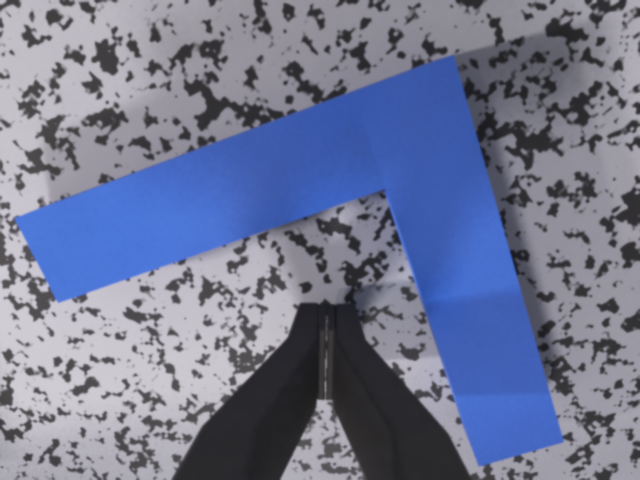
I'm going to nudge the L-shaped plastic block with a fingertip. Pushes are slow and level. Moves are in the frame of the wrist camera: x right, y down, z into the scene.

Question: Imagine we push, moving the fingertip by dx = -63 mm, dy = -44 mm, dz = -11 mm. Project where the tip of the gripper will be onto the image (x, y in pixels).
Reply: (88, 177)

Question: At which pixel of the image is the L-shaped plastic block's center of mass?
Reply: (345, 237)

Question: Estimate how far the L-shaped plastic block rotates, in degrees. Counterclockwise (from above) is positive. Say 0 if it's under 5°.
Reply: -23

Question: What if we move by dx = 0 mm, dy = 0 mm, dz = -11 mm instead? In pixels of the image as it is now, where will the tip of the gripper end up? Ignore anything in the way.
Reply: (327, 345)
